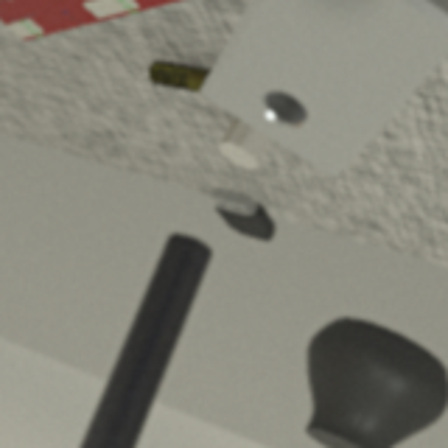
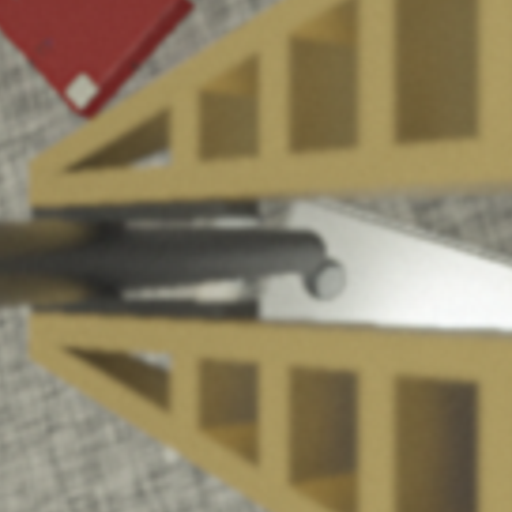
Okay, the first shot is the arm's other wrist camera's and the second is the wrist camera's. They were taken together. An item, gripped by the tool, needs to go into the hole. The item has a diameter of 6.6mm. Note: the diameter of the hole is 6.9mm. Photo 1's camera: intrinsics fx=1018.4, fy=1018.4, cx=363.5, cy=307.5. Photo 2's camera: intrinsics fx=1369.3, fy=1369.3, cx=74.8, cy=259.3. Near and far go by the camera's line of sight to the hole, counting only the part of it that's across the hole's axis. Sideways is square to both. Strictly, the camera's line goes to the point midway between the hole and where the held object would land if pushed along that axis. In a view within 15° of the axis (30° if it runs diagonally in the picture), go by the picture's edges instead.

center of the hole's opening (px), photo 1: x=284, y=109
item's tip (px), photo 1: x=190, y=246
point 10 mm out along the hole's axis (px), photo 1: x=258, y=158
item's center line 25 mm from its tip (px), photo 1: x=122, y=413
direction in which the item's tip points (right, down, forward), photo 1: [0.28, -0.87, 0.41]
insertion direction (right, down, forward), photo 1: [0.35, -0.80, 0.49]
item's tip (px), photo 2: x=304, y=250
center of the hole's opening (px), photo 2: x=323, y=278
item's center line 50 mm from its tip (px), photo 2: x=212, y=254
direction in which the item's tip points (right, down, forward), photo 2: [0.36, -0.02, 0.93]
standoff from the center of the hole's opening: 27.7 mm
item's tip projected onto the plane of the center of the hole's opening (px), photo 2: x=324, y=263
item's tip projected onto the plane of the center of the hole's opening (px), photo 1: x=269, y=103
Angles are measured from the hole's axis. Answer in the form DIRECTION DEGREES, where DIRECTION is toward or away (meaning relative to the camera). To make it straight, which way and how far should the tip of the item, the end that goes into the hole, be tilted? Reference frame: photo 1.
away 3.6
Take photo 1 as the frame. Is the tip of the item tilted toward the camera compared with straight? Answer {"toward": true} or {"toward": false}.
{"toward": true}
